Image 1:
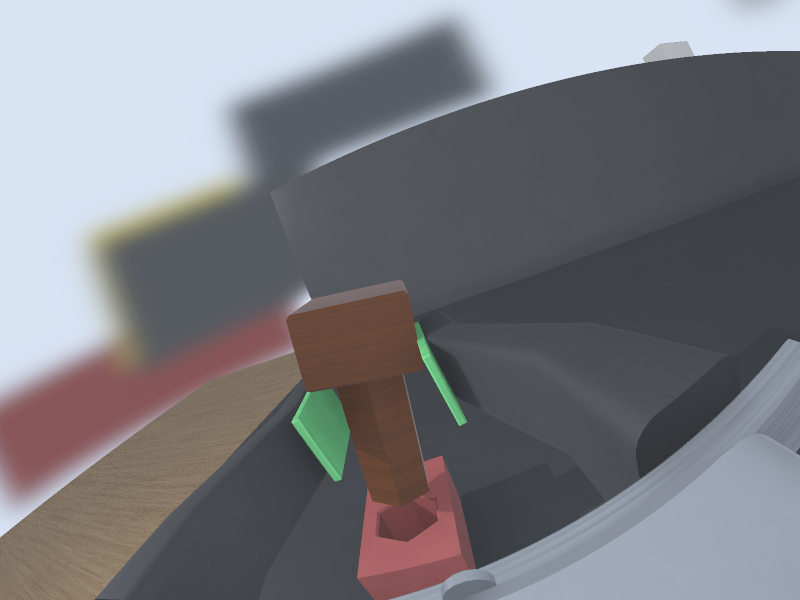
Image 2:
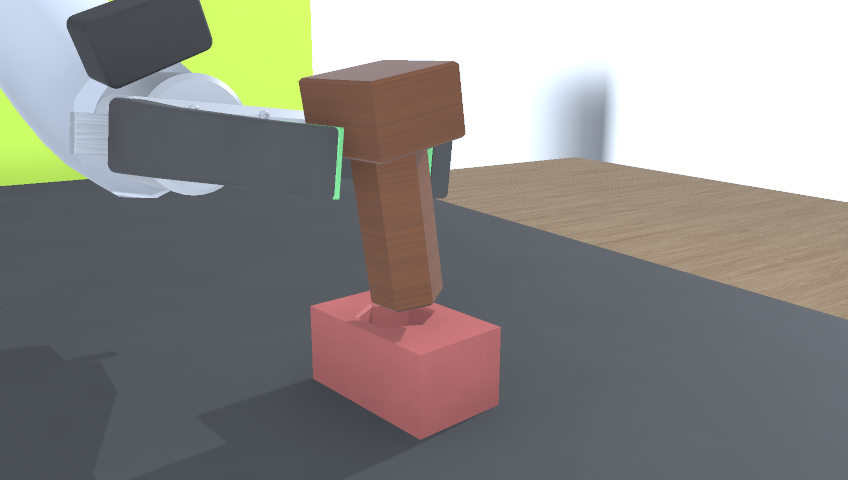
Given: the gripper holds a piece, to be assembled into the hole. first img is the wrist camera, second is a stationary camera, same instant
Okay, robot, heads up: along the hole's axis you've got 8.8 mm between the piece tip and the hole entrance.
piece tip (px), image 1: (400, 488)
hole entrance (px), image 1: (406, 515)
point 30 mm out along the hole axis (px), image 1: (378, 462)
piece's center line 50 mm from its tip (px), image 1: (372, 383)
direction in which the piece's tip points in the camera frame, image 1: [0.21, 0.97, 0.16]
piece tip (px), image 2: (407, 297)
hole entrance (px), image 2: (395, 313)
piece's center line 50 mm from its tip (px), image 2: (390, 166)
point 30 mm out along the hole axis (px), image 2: (395, 237)
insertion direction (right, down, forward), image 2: [0.00, 0.97, 0.24]
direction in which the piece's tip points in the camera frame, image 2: [0.11, 0.93, 0.35]
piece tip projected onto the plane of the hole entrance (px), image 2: (408, 319)
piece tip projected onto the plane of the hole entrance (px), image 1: (408, 502)
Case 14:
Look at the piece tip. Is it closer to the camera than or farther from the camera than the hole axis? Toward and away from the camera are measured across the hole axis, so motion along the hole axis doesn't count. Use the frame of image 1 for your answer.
farther
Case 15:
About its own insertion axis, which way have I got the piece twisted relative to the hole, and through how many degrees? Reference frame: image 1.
Counterclockwise, through 2 degrees.
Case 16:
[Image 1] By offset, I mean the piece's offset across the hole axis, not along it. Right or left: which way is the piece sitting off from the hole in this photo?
right
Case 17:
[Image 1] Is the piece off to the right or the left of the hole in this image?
The right
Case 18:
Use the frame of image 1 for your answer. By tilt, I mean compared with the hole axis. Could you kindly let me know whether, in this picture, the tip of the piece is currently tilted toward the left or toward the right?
The tip is tilted toward the left.
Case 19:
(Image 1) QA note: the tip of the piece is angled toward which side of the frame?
Left
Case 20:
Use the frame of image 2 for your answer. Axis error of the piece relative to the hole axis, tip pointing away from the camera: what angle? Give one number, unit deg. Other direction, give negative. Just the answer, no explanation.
6
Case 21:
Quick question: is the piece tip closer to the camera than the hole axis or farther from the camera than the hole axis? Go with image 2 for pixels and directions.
closer
